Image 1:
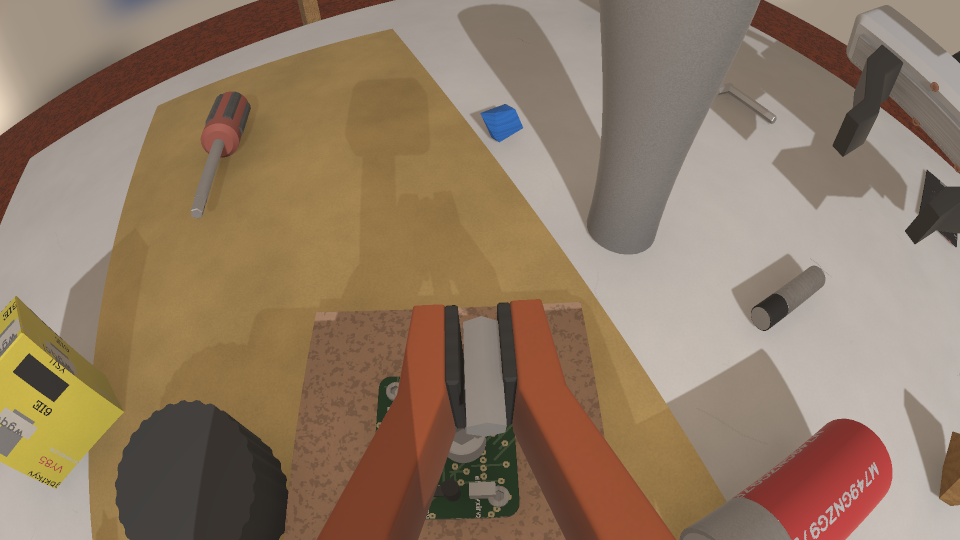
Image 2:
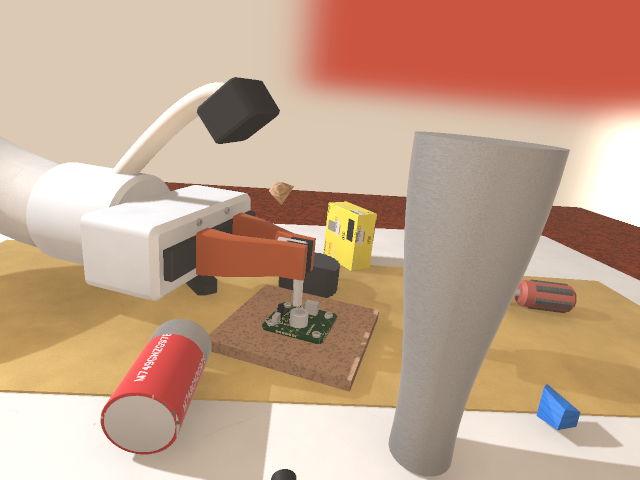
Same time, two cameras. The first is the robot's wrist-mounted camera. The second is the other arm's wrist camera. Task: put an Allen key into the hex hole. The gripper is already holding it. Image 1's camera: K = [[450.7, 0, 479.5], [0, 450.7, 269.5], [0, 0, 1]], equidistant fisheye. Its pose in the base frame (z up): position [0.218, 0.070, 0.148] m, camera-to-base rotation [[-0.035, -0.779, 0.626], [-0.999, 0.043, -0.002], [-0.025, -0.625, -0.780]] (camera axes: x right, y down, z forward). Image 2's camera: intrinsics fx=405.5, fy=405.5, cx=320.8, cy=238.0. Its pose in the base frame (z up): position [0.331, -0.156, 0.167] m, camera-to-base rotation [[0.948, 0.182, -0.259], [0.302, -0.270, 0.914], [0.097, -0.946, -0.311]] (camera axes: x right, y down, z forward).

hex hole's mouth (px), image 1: (461, 432)
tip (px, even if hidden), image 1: (477, 426)
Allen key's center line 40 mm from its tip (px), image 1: (481, 350)
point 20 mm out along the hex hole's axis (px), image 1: (456, 404)
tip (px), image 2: (296, 304)
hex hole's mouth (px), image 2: (299, 311)
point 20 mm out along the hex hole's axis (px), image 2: (302, 284)
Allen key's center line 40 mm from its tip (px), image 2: (300, 248)
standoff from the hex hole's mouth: 7.0 mm
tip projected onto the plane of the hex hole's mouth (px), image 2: (296, 314)
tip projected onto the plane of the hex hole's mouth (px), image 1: (477, 435)
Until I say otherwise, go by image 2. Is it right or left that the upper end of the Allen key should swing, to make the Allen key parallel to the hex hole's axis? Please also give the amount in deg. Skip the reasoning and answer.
right, 1°
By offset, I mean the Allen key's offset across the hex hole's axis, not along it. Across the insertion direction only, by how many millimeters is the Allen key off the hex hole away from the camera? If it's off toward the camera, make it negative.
-3.7 mm
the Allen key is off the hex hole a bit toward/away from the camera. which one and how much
toward, 3.7 mm
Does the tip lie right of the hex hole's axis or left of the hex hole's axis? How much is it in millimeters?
left, 2.2 mm
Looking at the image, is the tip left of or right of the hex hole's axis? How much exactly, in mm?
left, 2.2 mm
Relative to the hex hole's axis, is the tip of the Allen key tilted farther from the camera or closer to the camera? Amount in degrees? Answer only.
farther, 3°
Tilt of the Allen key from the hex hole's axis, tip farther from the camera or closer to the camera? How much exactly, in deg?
farther, 3°
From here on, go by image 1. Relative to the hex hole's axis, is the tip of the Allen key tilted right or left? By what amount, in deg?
left, 3°
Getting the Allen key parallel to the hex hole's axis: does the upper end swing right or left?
left
